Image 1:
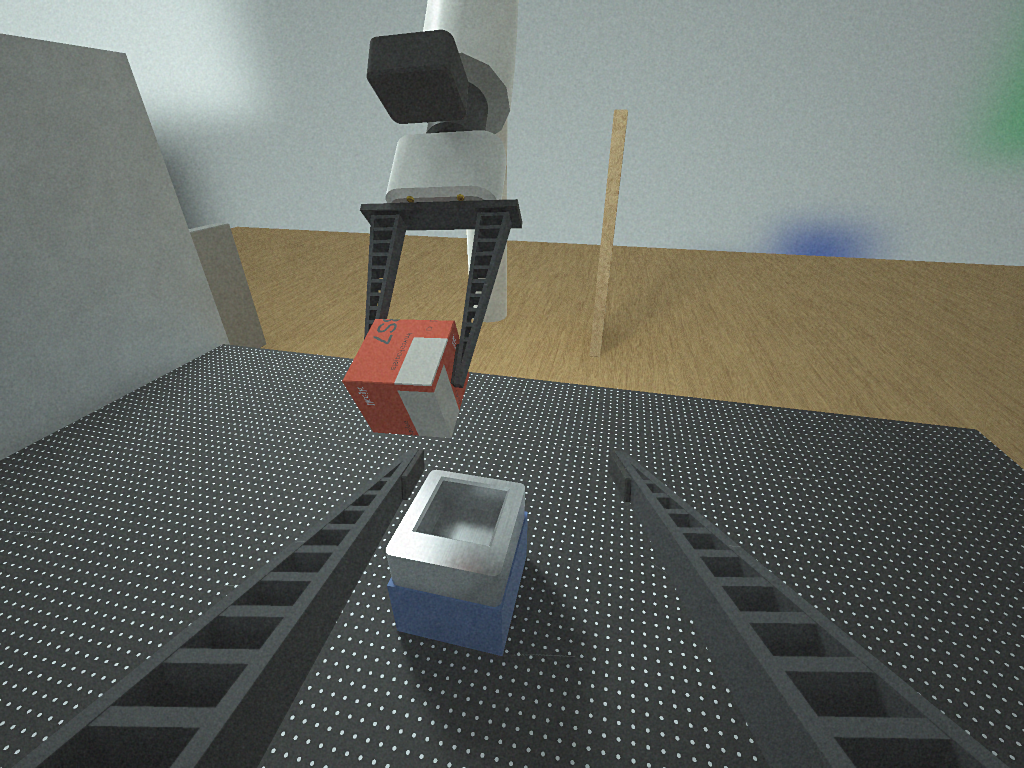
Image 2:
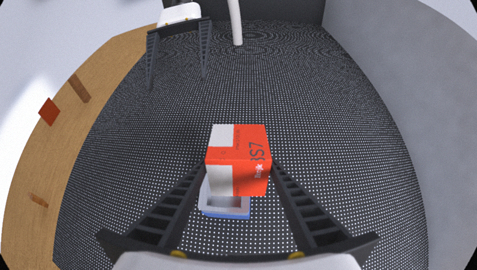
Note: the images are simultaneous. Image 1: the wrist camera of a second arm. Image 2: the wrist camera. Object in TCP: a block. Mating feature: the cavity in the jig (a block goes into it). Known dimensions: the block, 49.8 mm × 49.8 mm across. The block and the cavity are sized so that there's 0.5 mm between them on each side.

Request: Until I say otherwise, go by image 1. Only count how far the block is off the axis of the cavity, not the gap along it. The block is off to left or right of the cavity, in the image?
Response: Left

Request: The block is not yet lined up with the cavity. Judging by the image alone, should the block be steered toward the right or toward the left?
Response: Toward the right

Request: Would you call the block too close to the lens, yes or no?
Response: No

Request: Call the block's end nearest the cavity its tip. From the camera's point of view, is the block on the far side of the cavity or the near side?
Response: The far side

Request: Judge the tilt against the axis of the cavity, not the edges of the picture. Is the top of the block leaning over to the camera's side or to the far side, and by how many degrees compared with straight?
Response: To the camera's side, 18 degrees.

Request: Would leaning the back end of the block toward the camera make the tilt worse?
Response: Yes

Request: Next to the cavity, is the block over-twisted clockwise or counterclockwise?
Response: counterclockwise

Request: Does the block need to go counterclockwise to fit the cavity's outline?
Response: No

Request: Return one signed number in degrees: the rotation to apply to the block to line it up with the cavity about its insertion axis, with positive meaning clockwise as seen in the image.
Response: 3

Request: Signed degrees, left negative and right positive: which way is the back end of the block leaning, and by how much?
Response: -10°

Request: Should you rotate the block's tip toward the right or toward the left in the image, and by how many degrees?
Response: Toward the left, 10°
